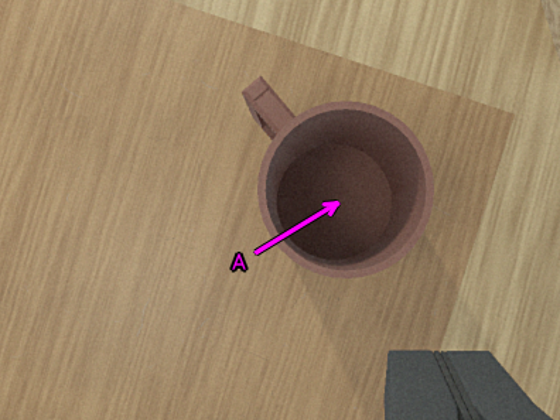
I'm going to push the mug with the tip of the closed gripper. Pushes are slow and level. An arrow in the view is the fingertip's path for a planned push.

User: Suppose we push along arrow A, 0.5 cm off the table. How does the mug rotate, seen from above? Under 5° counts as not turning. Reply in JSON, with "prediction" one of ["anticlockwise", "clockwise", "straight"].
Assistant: {"prediction": "anticlockwise"}
